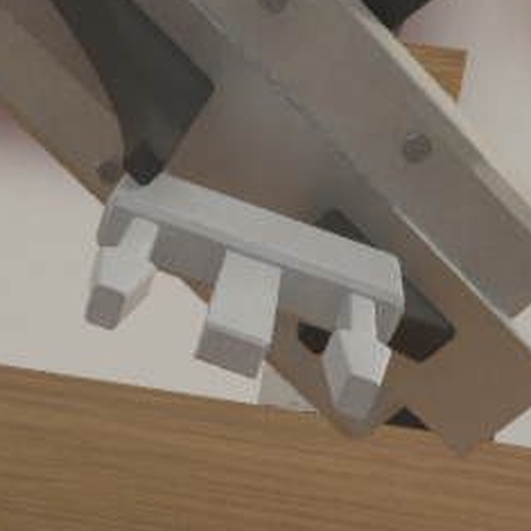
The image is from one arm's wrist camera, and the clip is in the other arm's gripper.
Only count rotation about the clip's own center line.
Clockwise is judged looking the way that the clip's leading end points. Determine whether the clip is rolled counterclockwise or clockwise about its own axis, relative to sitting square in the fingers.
Clockwise

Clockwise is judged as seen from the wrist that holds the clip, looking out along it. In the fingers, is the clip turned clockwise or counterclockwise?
Clockwise
